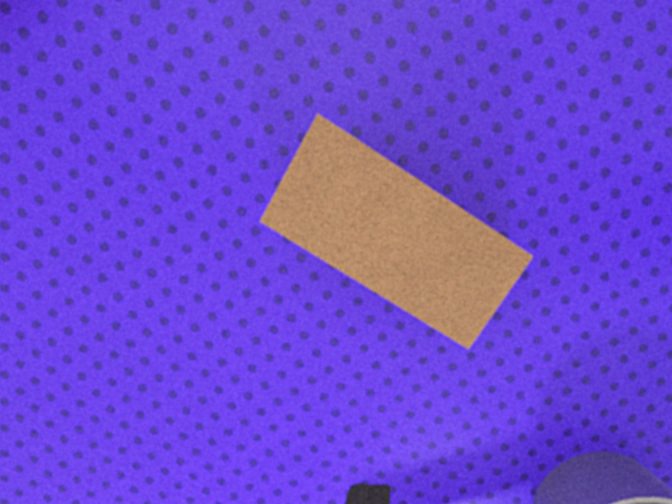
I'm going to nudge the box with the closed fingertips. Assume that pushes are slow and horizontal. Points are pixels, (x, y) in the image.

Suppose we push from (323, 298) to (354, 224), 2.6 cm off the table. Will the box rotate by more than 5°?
Yes
